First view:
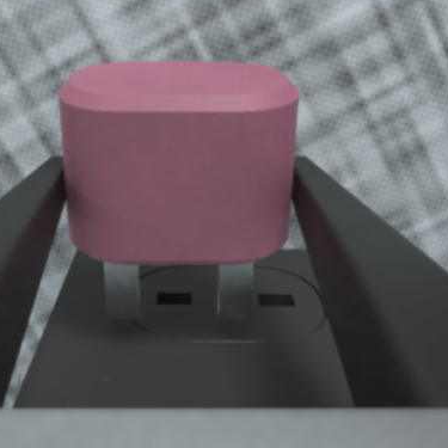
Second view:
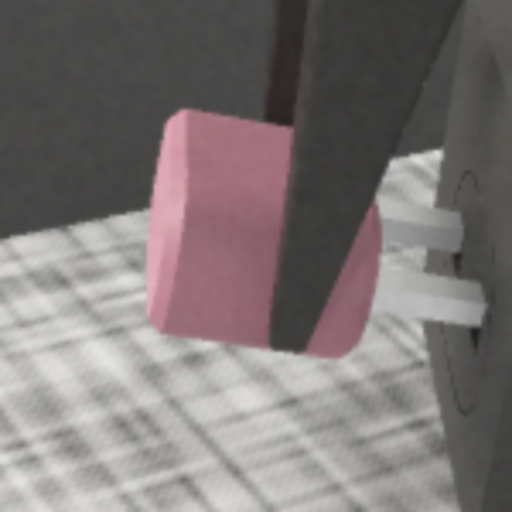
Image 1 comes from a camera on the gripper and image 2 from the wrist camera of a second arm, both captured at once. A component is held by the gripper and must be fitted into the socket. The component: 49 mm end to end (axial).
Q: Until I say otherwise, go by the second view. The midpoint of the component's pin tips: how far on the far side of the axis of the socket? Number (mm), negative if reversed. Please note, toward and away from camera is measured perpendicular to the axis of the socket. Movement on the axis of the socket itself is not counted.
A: -14

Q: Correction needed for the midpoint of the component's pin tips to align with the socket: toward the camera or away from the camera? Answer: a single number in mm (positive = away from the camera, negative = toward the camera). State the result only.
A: 14

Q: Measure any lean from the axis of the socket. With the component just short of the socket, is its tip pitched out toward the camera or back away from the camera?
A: Back away from the camera

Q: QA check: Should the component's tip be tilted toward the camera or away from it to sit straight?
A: The tip should be tilted 4° toward the camera.

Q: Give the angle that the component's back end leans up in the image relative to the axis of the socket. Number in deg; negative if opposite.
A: 6

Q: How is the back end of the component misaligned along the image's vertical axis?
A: Tilted up
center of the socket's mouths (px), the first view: x=225, y=299
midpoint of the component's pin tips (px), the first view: x=178, y=314
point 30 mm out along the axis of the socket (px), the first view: x=229, y=166
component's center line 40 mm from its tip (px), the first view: x=178, y=126
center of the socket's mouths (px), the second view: x=465, y=291
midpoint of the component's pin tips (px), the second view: x=472, y=268
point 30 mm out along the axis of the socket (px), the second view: x=283, y=280
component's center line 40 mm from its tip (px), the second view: x=217, y=226
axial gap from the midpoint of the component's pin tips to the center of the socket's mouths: 2 mm
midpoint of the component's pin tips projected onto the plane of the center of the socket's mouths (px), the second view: x=484, y=268
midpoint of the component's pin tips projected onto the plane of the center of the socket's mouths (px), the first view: x=178, y=323

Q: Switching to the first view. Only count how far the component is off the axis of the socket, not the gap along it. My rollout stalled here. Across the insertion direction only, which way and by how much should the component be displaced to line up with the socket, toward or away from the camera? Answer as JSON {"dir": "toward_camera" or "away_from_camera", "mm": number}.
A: {"dir": "away_from_camera", "mm": 11}

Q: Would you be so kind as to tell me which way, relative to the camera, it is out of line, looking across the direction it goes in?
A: Toward the camera

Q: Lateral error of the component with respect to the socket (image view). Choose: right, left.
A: Left

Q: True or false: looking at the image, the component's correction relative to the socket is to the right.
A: True
